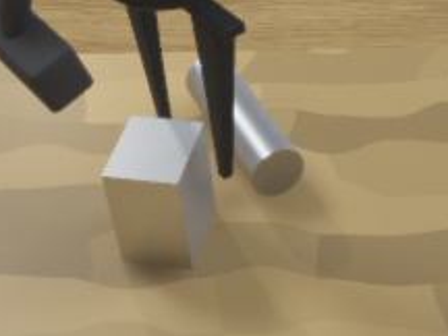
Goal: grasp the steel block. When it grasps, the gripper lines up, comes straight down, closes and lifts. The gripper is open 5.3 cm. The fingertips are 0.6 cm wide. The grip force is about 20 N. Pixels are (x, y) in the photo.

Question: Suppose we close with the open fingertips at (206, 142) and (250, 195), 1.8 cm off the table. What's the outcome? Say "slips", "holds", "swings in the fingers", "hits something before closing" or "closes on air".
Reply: closes on air
